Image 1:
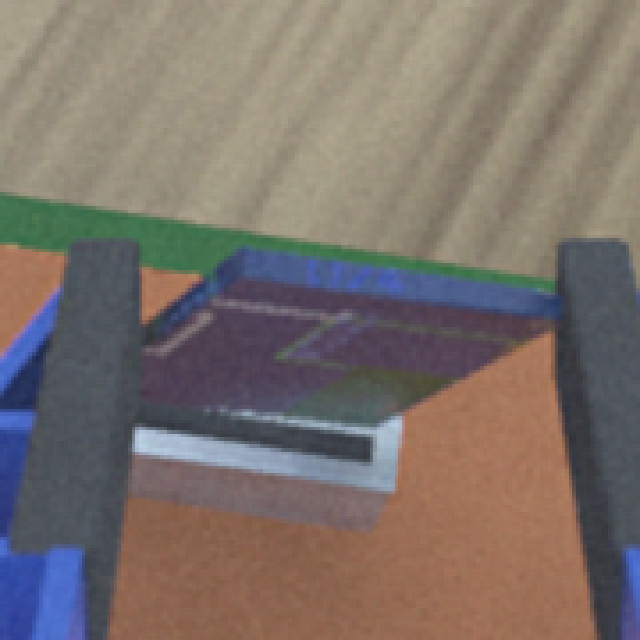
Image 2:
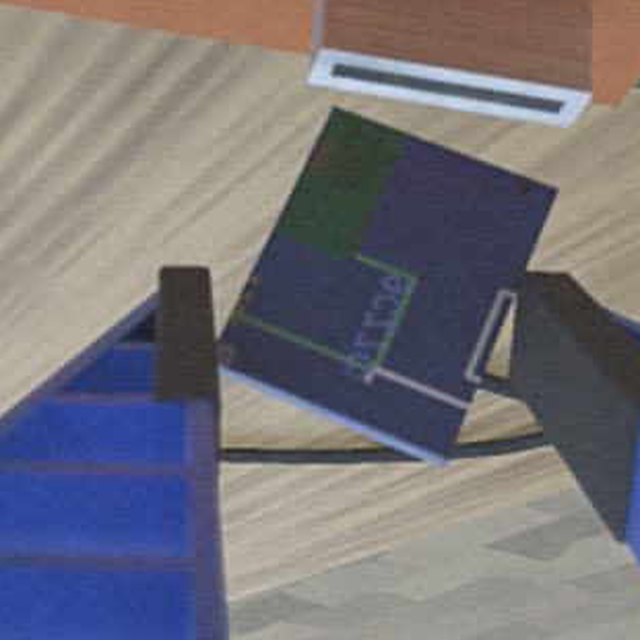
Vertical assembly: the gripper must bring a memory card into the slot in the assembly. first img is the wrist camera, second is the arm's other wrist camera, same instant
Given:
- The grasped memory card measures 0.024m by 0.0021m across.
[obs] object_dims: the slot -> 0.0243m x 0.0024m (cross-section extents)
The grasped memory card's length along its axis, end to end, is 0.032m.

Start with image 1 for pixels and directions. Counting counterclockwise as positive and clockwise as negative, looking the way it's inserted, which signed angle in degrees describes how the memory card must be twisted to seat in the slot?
-8°
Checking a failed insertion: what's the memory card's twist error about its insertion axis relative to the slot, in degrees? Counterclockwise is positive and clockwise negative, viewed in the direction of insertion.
8°
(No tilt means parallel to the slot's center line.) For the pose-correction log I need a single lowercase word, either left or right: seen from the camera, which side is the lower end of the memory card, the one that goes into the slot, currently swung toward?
left
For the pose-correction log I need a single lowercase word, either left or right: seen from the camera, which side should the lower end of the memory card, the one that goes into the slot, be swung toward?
right
